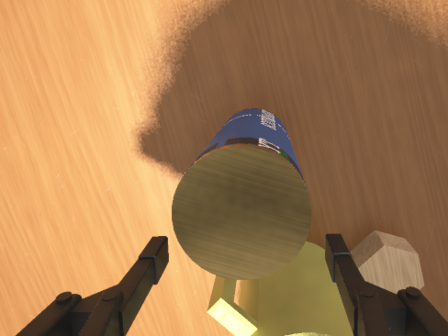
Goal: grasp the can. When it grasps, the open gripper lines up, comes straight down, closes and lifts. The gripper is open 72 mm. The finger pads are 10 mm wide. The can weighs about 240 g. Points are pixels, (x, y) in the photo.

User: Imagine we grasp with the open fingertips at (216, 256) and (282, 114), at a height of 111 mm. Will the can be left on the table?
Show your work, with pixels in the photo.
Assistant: Way in: clear.
The fingers overlap it by 23 mm from their tips.
Width at the pads: 52 mm
Once gripped, the pads press on it head-on.
Weight: about 240 g
Center of mass: (250, 165), 1 mm horizontally from the middle of where it's gripped
The pads can hold that.
Answer: No.
